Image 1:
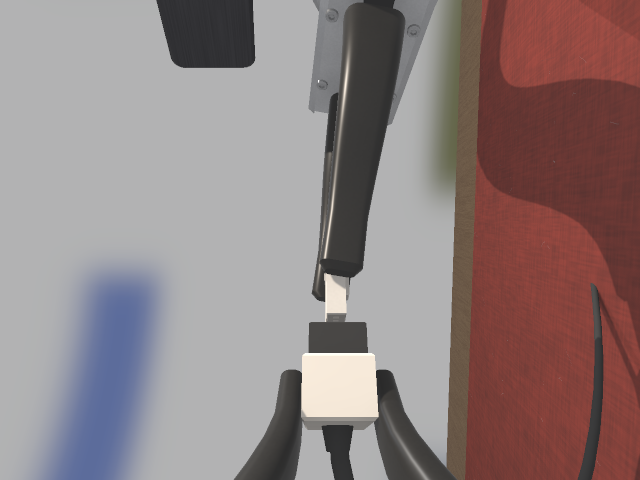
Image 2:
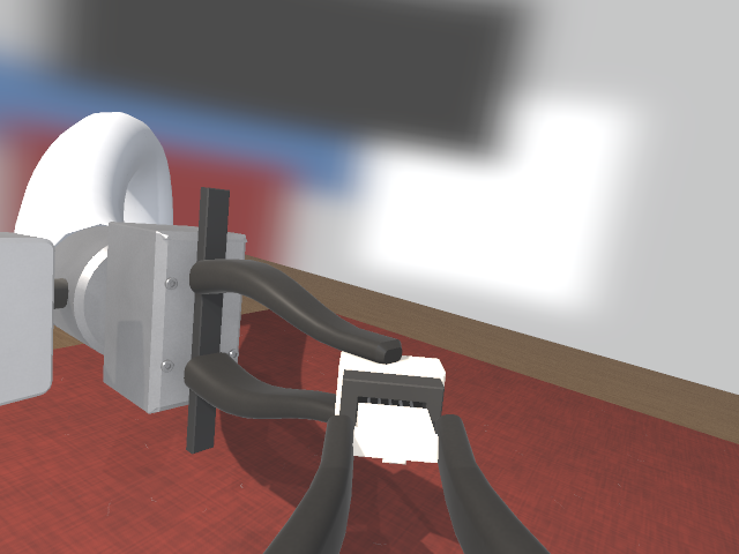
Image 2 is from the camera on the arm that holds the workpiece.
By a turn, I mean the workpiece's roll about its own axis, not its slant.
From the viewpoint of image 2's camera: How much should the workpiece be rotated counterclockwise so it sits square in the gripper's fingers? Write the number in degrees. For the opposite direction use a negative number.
6
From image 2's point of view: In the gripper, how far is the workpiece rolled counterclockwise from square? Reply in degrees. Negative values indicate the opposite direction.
-6
